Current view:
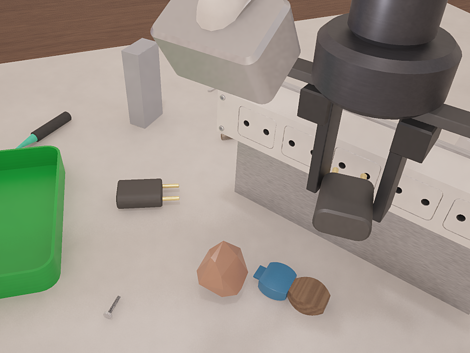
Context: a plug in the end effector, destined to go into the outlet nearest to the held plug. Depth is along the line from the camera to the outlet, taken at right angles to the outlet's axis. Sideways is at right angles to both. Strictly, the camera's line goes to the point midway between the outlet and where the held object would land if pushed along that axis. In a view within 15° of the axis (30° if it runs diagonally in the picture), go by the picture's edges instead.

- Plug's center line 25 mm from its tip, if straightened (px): [333, 191]
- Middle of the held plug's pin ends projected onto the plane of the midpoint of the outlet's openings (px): [358, 161]
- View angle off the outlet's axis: 40 degrees
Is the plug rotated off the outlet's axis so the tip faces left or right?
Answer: Left
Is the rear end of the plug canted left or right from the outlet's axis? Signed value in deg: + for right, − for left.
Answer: +15
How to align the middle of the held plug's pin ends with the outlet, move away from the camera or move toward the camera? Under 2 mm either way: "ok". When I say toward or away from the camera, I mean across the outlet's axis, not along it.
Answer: Away
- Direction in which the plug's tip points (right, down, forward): [0.29, -0.51, 0.81]
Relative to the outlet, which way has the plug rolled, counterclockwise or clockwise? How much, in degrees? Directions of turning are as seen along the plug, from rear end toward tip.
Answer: 2 degrees counterclockwise
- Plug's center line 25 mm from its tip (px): [346, 192]
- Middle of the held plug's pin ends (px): [349, 172]
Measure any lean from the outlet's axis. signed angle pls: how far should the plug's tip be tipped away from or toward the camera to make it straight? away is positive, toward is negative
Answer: -13°
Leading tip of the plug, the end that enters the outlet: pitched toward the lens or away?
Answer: Away
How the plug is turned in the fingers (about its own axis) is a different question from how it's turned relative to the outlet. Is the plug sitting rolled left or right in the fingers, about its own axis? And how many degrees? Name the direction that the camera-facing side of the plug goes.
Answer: 1 degree left
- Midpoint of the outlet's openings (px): [354, 170]
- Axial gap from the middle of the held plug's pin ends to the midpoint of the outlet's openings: 16 mm
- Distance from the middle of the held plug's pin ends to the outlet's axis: 10 mm
